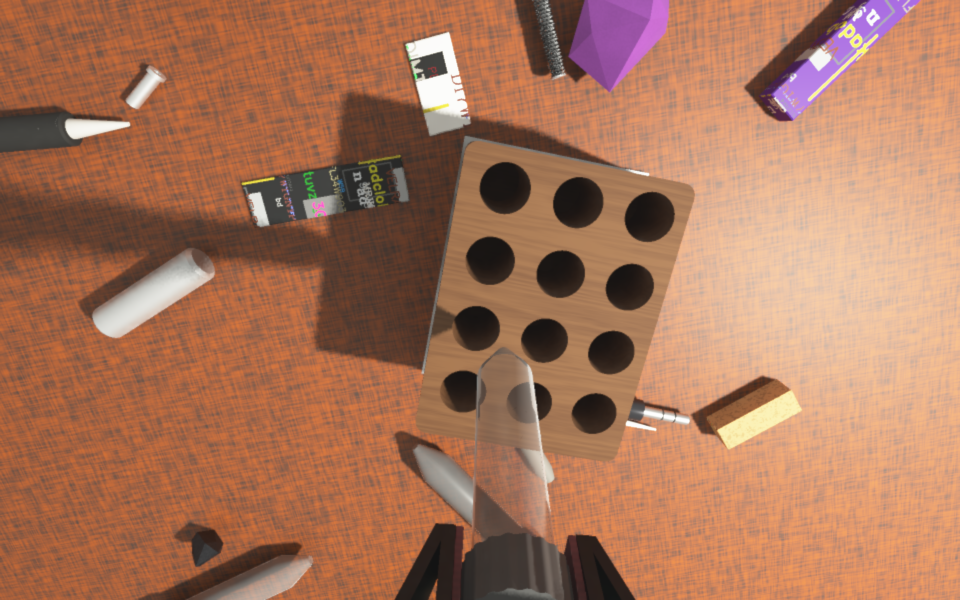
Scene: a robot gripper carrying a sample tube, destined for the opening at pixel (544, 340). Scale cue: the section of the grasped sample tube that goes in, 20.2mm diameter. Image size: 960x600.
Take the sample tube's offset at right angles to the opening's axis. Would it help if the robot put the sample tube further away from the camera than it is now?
Yes

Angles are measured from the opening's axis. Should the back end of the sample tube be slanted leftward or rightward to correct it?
It should be slanted rightward.

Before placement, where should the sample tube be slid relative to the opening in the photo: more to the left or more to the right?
It should be slid more to the right.

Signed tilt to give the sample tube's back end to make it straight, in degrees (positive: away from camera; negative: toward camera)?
-8°
